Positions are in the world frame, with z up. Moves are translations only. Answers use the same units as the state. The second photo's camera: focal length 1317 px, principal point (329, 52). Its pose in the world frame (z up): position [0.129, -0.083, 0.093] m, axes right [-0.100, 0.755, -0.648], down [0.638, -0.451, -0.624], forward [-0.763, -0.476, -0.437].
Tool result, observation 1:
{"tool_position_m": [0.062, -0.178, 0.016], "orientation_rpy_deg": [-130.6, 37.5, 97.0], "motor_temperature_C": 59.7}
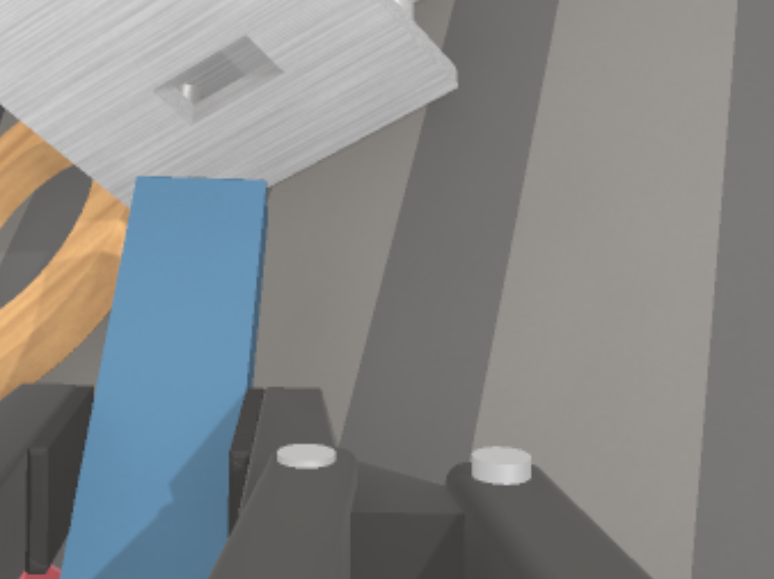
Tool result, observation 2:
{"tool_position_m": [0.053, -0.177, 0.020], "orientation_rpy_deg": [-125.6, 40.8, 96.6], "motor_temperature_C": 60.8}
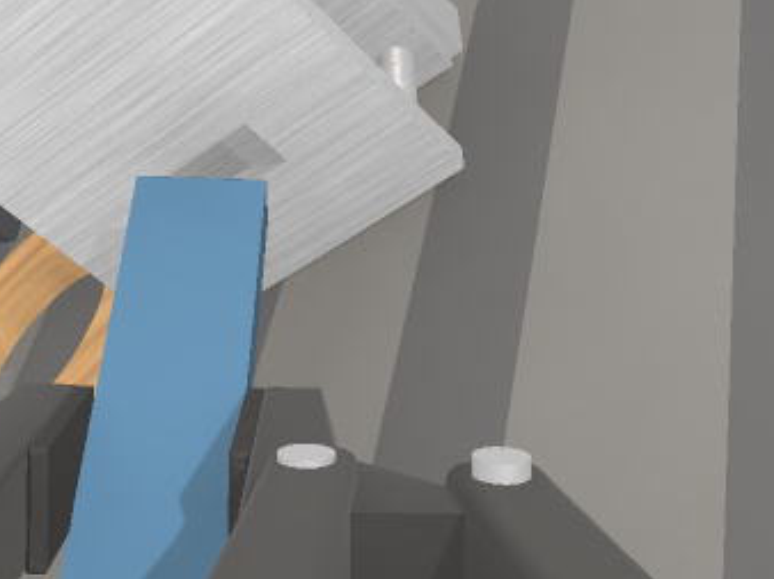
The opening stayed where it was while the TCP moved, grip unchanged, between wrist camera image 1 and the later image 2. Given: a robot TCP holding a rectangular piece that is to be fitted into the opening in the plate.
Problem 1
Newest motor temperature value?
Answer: 60.8 C
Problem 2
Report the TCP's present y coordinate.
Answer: -0.177 m
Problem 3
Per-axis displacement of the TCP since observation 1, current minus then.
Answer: [-0.009, 0.001, 0.004]
